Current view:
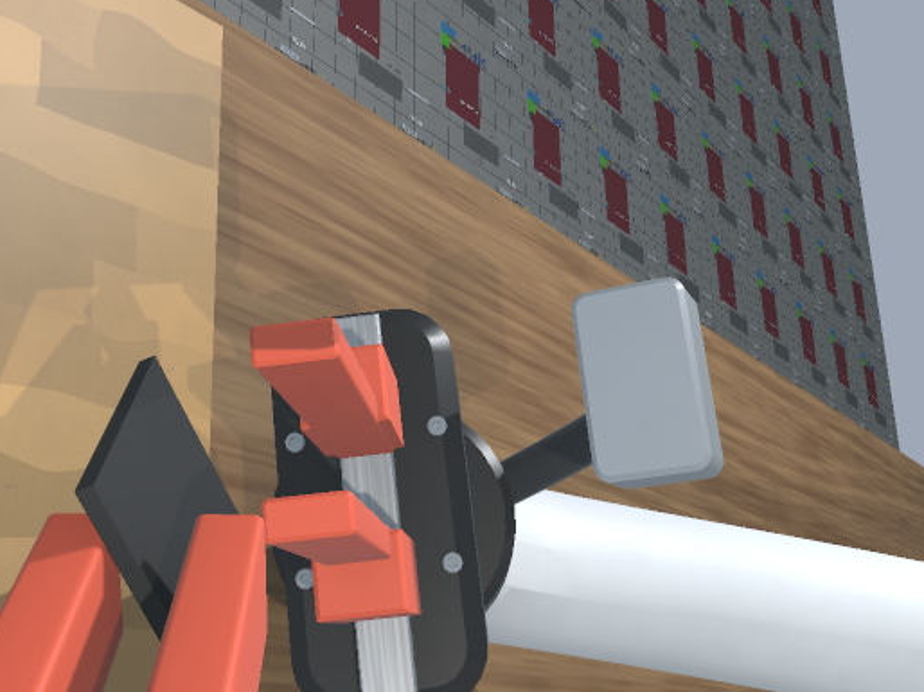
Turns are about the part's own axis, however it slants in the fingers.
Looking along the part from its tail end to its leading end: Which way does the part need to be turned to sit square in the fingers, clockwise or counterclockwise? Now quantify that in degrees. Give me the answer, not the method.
clockwise, 24 deg
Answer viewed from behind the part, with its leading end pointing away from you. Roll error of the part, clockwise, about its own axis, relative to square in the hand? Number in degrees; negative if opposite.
-24
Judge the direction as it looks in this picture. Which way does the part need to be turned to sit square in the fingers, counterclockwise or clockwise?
clockwise
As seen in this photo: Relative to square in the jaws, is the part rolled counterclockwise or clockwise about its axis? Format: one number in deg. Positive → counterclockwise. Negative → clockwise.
24
